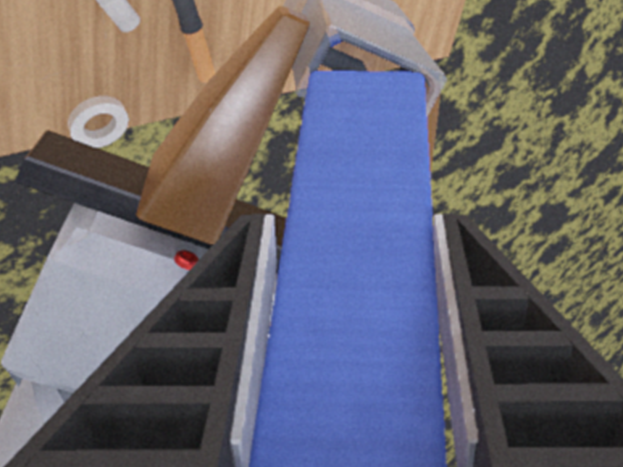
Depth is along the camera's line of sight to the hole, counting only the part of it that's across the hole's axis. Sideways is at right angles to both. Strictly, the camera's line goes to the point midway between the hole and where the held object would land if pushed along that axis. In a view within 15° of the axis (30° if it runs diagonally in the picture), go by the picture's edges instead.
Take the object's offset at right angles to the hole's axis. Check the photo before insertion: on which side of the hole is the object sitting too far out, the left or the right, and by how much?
The left, 1.5 mm

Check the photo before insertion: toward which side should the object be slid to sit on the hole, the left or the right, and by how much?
The right, 1.5 mm

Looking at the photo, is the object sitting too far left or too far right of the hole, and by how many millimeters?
Too far left, 1.5 mm

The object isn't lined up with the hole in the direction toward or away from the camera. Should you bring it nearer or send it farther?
Farther

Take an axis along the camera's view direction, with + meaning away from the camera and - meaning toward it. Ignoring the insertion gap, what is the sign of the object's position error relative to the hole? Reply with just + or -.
-

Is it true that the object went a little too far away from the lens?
No

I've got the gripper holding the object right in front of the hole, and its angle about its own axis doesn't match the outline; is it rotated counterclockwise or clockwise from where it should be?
It's rotated 29° counterclockwise from where it should be.

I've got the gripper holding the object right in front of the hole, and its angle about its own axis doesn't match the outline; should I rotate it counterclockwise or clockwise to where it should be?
Rotate it 29° clockwise.

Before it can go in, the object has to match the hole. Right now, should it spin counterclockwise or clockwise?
clockwise

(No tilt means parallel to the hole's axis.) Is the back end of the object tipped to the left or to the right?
left

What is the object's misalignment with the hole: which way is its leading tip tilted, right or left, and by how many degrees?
Right, 17 degrees

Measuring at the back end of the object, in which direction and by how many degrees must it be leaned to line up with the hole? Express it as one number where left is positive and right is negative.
-17°

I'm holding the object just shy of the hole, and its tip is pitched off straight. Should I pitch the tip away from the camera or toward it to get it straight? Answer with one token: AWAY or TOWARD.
AWAY

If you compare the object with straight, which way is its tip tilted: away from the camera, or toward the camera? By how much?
Toward the camera, 14 degrees

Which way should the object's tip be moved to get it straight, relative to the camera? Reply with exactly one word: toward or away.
away
